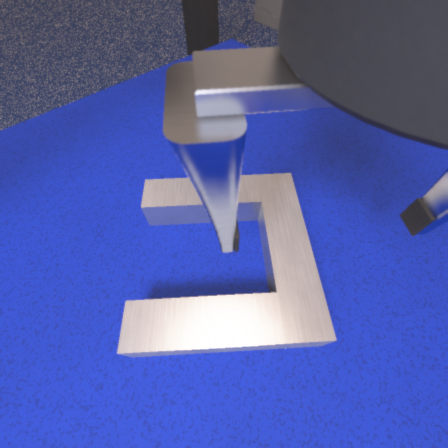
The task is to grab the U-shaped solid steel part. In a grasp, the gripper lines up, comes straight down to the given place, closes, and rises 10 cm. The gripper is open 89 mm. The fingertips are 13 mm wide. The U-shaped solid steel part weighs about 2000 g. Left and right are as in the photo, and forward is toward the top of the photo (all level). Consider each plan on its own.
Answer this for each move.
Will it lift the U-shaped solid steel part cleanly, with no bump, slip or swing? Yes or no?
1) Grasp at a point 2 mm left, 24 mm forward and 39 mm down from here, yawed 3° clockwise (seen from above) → No
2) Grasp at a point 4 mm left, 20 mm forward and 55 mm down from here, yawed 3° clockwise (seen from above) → No
